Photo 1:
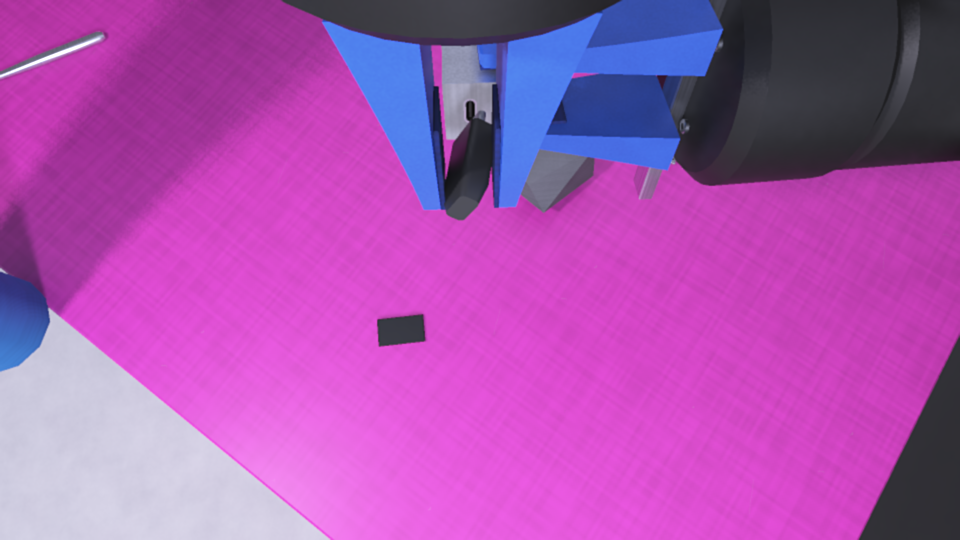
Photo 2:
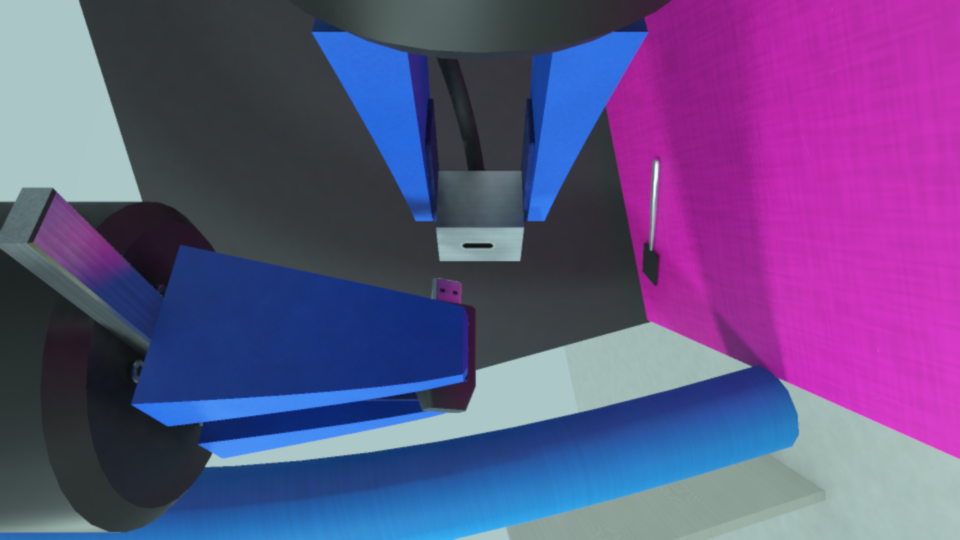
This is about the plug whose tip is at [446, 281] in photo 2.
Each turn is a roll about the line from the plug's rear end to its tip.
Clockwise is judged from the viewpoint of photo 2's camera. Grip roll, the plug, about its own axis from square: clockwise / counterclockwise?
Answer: clockwise
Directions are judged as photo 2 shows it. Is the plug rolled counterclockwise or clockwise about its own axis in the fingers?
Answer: clockwise
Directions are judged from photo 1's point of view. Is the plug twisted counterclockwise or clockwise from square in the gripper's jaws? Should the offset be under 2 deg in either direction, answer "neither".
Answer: clockwise
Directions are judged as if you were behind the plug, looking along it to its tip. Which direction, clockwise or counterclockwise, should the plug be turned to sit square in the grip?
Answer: counterclockwise
